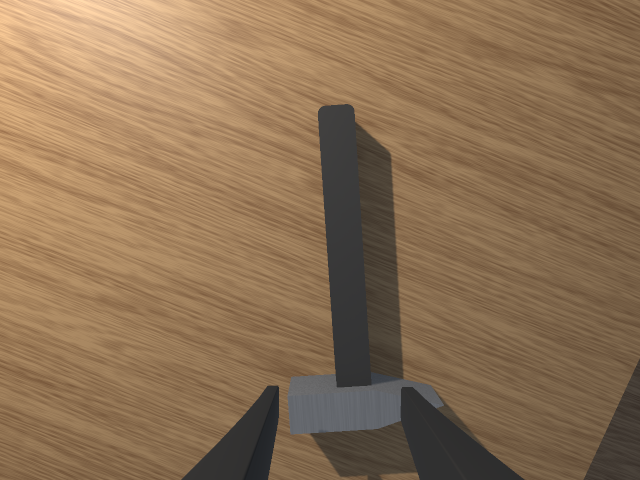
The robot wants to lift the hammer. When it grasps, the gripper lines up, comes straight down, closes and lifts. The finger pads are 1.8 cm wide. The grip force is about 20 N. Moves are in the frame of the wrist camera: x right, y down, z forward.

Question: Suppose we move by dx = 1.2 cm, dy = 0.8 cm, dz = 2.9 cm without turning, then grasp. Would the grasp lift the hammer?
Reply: No.

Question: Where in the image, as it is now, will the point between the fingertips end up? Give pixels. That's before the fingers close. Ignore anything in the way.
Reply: (356, 390)

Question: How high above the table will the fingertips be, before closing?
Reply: 1.1 cm

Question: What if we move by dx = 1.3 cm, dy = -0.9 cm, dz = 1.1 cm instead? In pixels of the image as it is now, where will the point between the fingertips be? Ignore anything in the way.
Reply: (361, 375)

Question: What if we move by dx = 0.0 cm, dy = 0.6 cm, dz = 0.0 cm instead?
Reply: (339, 413)

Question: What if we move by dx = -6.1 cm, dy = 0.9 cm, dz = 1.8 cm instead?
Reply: (229, 401)

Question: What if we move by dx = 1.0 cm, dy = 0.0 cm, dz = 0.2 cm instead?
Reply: (358, 400)

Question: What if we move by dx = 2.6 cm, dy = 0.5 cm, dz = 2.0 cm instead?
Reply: (382, 393)

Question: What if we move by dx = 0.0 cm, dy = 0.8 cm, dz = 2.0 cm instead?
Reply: (337, 398)
